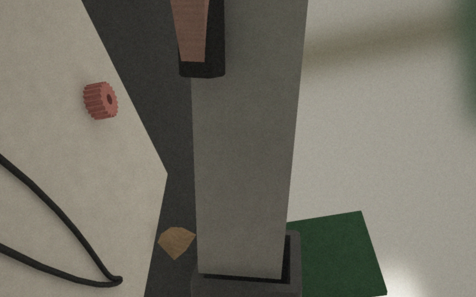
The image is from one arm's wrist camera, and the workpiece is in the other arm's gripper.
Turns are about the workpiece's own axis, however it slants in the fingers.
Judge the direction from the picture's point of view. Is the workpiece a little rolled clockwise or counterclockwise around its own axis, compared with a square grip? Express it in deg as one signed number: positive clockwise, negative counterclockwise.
-21
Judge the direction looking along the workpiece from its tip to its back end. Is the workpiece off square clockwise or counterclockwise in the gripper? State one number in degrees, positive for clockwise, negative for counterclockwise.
21
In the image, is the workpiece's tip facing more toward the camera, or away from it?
away
